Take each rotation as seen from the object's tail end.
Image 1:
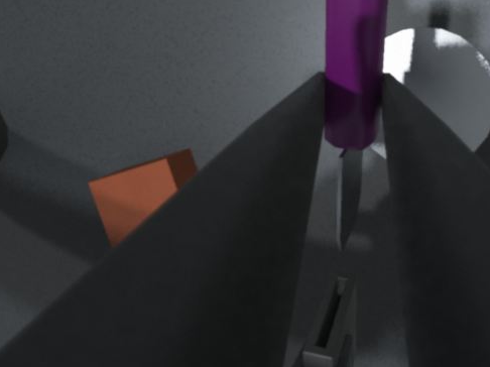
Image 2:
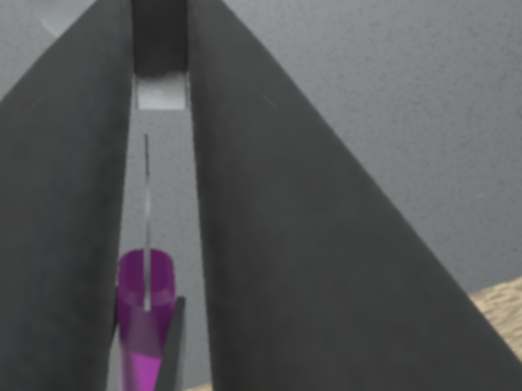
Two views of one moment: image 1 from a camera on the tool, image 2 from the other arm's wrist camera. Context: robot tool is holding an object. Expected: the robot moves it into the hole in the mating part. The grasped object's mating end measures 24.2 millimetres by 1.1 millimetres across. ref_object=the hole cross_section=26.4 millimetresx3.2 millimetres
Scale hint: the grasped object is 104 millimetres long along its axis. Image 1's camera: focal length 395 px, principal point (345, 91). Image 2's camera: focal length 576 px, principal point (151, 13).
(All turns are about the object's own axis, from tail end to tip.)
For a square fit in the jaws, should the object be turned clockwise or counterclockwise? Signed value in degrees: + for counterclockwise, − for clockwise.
14
